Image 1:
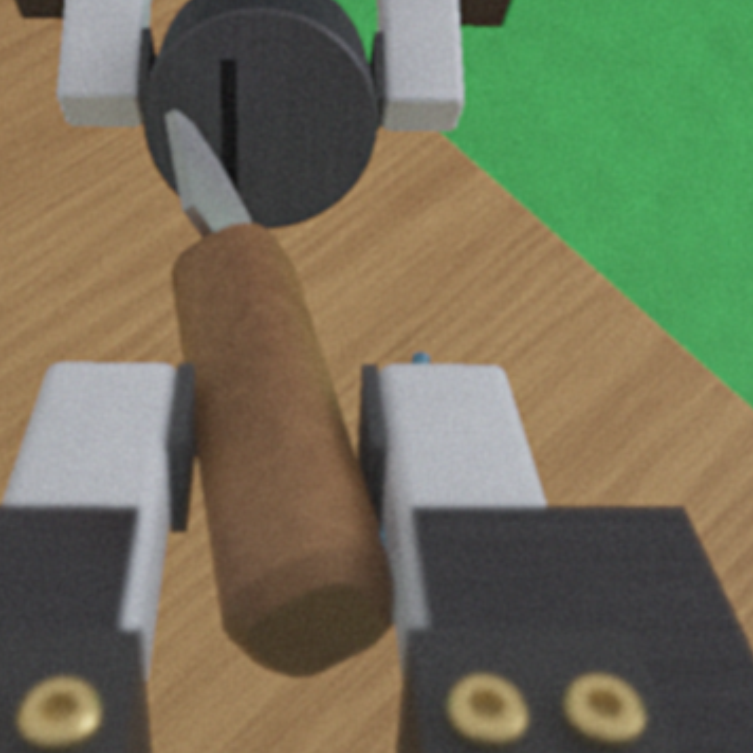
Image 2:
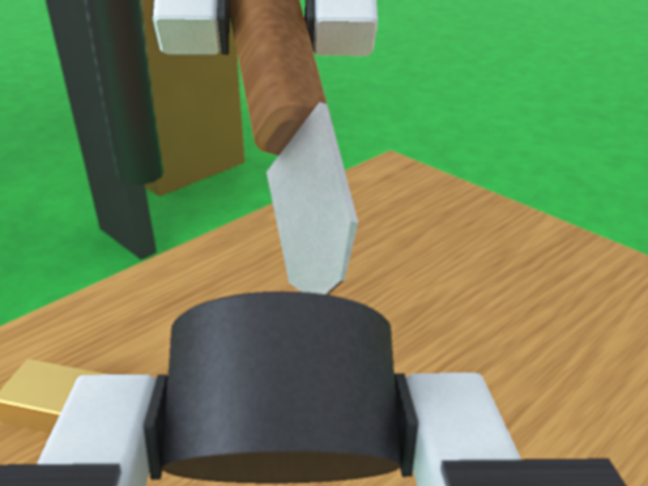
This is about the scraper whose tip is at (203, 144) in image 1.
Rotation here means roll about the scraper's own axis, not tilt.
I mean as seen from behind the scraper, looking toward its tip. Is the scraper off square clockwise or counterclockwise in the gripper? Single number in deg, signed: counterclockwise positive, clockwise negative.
+29.1

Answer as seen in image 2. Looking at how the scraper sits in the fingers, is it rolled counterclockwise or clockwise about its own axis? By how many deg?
Clockwise, 29.1 degrees

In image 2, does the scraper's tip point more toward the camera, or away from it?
Toward

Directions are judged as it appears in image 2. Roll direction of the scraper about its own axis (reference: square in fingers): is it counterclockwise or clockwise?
Clockwise

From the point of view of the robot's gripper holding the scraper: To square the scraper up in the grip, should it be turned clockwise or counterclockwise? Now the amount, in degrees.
Clockwise, 29.1 degrees

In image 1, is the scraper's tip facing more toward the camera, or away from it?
Away
